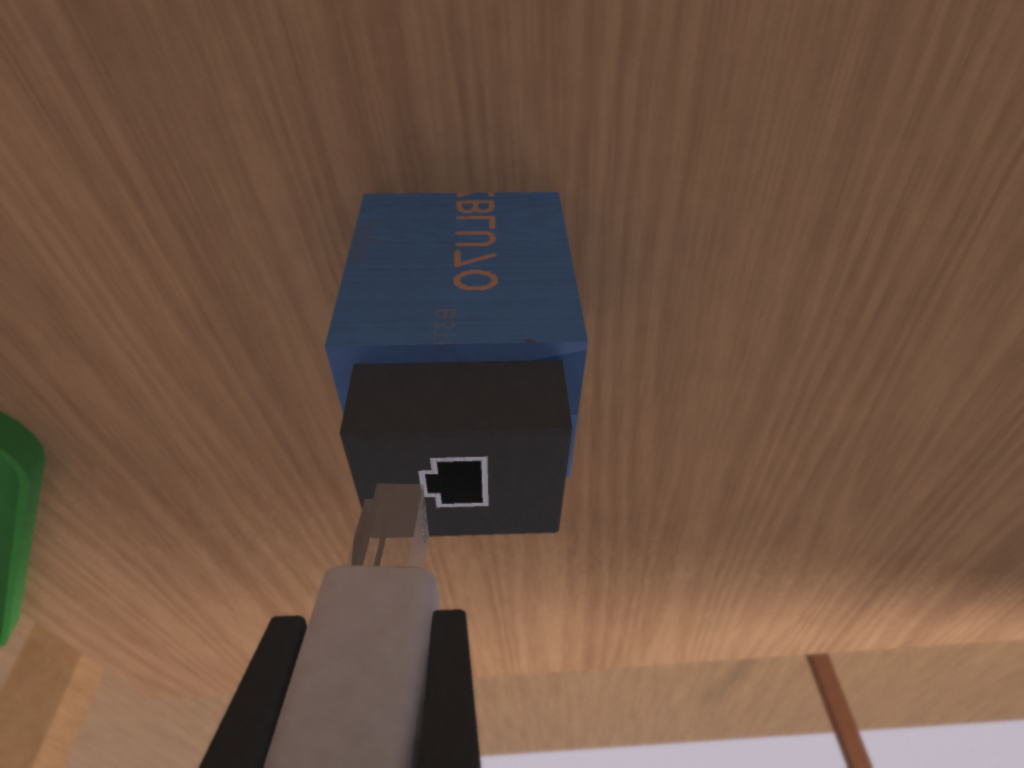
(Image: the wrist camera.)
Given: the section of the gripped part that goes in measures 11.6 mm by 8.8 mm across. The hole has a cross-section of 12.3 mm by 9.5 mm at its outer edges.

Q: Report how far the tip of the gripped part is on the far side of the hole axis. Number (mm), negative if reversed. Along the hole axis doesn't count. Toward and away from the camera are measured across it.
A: -6.5
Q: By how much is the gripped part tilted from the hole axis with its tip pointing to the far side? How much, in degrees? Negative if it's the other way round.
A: 8.4
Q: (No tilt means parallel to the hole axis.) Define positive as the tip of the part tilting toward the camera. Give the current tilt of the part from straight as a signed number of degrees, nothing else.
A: -8.4
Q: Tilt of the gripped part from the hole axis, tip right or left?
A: right
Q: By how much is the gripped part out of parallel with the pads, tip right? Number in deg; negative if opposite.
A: 3.6
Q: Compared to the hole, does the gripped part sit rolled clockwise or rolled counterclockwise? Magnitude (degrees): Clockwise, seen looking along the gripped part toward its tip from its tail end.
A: counterclockwise, 0.3°
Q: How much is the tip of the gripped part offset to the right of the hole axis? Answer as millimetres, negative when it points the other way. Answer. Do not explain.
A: -8.6
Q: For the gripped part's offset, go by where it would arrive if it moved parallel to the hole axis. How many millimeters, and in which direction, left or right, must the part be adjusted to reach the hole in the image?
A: 8.6 mm, right
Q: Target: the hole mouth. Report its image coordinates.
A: [460, 482]
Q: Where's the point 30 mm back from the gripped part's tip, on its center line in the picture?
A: [360, 719]
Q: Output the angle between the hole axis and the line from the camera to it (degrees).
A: 54.7°
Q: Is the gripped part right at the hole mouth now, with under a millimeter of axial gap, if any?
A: no
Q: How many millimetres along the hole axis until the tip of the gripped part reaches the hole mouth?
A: 9.8 mm
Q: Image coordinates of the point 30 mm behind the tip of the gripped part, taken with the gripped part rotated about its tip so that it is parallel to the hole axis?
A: [383, 734]
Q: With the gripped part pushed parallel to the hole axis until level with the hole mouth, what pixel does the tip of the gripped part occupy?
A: [409, 457]
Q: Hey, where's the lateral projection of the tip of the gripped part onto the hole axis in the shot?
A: [459, 534]
